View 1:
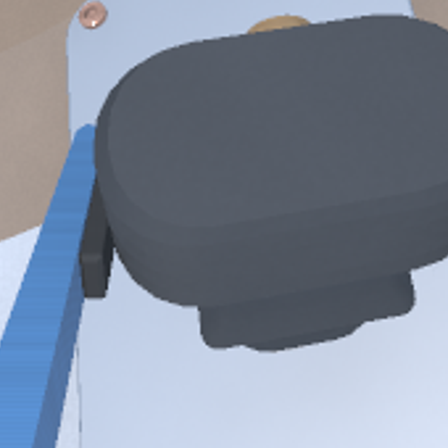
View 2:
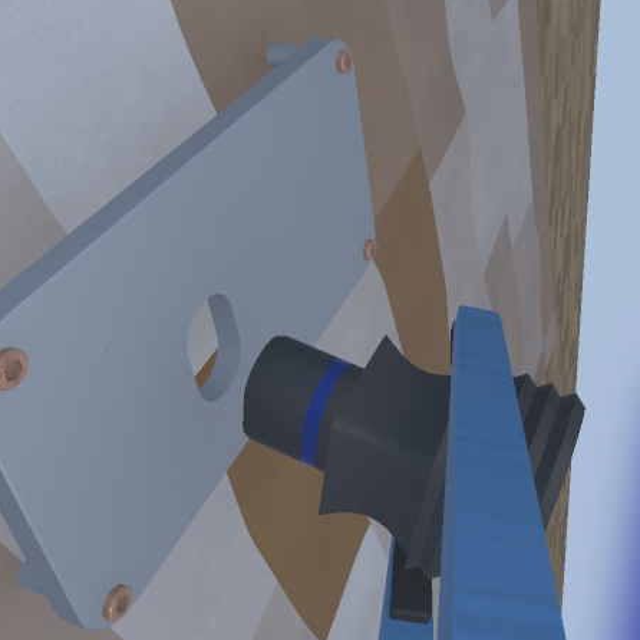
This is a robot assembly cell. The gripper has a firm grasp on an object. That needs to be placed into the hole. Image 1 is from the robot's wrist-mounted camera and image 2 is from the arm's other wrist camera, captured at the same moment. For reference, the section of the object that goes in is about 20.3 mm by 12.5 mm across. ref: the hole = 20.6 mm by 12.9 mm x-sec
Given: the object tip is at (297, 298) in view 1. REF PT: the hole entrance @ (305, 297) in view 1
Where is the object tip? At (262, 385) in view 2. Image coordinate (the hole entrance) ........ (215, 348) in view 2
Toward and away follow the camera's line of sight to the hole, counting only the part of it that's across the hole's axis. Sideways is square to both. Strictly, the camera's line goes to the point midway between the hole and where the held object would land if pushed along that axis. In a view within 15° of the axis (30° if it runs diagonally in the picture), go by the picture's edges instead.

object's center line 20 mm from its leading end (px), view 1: (298, 235)
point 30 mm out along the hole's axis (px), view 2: (373, 385)
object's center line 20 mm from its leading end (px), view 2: (372, 433)
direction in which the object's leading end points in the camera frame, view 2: [-0.92, -0.34, 0.18]
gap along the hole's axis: 11.9 mm
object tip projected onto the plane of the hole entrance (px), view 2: (202, 369)
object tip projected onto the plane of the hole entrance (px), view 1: (317, 327)
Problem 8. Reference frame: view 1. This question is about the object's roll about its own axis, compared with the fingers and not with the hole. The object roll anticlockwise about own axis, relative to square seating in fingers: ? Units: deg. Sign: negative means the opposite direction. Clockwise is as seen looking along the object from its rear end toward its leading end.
10
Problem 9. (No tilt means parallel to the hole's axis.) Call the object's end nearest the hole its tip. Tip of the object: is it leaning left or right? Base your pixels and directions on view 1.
Left.
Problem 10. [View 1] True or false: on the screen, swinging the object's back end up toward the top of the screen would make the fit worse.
True
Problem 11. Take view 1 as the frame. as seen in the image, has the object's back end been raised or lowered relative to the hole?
it's been raised.
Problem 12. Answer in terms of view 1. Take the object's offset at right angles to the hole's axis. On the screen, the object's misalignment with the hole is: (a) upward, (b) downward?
(b) downward
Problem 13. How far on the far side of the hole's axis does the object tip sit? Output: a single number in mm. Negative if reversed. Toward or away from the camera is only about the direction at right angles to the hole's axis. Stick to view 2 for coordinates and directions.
-2.0
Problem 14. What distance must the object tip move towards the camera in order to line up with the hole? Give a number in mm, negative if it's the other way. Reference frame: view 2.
-2.0
